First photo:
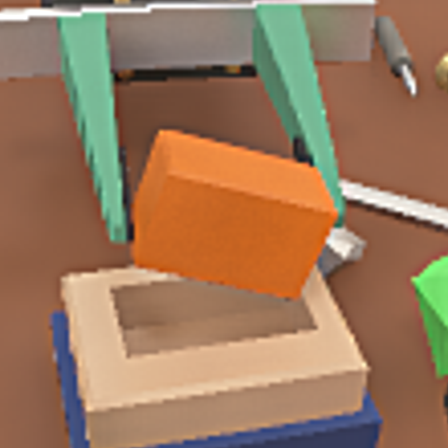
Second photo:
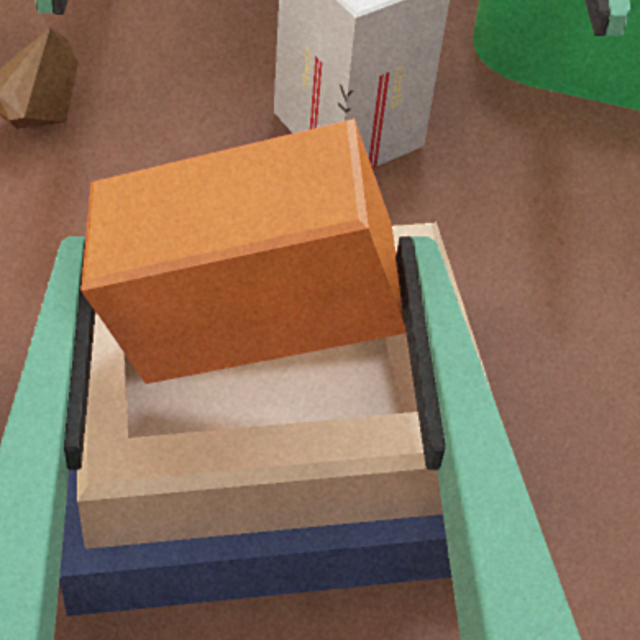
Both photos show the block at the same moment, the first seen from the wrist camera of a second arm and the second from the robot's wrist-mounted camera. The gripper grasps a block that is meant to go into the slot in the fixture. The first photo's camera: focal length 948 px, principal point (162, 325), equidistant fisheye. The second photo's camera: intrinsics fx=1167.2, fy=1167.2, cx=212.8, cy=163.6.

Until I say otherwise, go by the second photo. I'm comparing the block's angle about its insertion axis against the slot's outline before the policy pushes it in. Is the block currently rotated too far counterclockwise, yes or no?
No.
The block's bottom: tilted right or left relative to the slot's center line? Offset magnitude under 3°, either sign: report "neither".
Right
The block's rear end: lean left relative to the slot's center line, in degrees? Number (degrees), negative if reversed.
+19
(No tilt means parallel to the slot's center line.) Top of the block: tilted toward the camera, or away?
Toward
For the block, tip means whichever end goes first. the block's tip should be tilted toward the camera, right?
yes
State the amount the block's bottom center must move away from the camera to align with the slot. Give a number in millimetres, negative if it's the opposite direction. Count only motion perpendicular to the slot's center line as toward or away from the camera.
+1.1
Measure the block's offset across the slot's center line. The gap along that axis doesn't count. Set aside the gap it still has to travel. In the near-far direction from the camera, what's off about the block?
It's too near the camera.
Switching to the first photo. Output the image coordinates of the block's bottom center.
(211, 261)
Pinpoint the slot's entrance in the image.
(211, 308)
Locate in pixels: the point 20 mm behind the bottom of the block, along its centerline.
(242, 186)
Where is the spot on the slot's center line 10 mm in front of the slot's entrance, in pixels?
(212, 273)
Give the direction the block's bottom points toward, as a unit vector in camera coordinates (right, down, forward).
[-0.30, 0.76, 0.58]
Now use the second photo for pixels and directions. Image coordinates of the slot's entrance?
(267, 353)
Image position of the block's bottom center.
(272, 307)
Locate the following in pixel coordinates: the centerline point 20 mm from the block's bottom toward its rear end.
(228, 221)
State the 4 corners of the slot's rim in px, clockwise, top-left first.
(119, 301), (391, 278), (428, 410), (128, 438)
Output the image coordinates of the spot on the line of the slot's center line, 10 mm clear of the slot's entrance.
(270, 312)
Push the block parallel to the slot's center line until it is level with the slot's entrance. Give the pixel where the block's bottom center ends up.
(269, 359)
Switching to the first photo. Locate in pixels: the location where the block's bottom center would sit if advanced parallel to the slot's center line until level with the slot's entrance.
(210, 304)
